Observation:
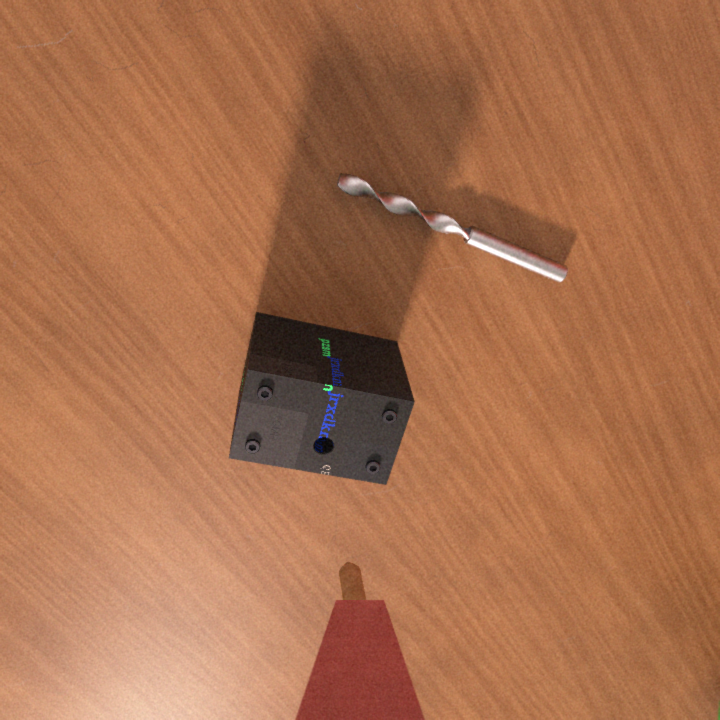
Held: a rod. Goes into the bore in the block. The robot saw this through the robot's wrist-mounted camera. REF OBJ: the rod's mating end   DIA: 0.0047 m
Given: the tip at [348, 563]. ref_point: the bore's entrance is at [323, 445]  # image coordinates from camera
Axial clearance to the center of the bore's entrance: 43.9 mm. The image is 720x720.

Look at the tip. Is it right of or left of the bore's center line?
right
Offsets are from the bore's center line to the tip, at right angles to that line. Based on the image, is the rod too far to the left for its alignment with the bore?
No
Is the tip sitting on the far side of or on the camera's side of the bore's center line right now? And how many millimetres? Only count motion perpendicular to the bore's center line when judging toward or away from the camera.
far side, 1 mm
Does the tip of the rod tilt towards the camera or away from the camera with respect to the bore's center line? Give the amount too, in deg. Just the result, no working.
away, 2°
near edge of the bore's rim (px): [323, 437]
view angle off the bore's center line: 34°
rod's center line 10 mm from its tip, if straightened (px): [351, 598]
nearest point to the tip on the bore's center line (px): [330, 561]
